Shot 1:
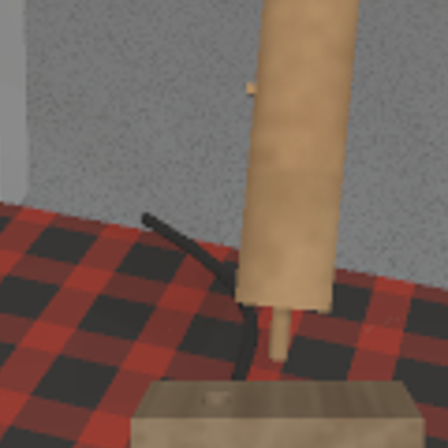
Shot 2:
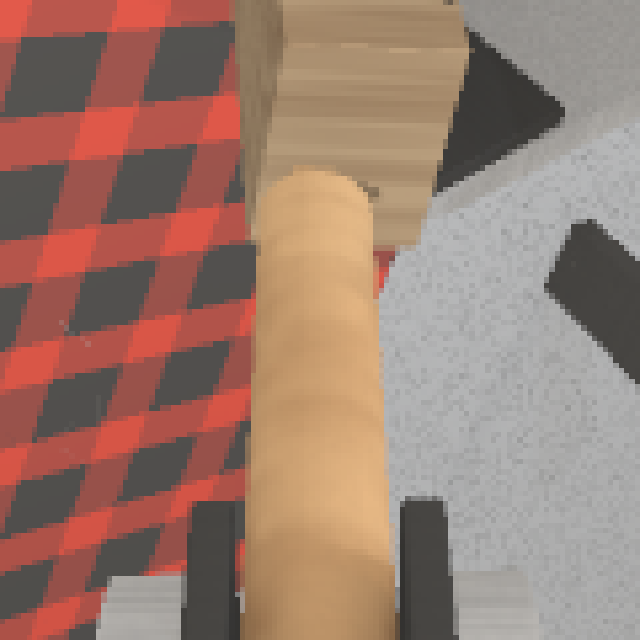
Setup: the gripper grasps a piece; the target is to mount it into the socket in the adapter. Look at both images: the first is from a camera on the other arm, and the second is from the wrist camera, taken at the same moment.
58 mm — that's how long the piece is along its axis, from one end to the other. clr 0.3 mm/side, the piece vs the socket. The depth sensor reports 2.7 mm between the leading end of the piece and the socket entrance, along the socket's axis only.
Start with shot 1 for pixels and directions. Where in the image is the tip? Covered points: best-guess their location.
(277, 358)
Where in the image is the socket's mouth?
(217, 399)
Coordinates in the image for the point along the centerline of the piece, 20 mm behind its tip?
(298, 135)
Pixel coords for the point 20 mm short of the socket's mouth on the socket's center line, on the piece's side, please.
(218, 164)
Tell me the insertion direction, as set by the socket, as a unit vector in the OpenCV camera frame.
[0.00, 1.00, -0.06]
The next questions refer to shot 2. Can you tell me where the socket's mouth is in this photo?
(353, 195)
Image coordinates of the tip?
(315, 174)
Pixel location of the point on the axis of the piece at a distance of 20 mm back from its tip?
(316, 362)
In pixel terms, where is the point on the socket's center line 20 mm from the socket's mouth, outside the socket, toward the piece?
(380, 395)
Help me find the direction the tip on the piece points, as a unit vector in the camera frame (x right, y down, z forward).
[-0.02, -0.52, 0.85]
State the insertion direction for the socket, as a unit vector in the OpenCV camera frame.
[-0.10, -0.61, 0.79]
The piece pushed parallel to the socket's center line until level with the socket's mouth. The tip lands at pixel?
(312, 150)
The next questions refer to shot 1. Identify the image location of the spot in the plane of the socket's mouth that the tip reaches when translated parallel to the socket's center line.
(277, 389)
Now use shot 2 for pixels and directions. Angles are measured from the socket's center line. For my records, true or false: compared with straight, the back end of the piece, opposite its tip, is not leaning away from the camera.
True
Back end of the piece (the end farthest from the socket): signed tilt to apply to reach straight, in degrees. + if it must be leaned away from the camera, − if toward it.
6.6°
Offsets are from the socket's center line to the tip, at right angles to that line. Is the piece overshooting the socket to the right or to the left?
left
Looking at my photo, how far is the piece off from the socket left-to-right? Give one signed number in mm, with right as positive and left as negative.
-2.9 mm
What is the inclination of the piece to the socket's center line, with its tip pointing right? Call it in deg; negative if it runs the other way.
3.9
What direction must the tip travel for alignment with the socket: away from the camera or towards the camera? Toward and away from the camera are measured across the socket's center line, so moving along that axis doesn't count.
away
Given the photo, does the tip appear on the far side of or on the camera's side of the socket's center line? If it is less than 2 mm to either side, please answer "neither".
camera's side
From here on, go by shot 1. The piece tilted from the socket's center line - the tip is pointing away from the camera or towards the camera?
towards
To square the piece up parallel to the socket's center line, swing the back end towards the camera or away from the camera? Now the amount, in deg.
5.2 degrees towards
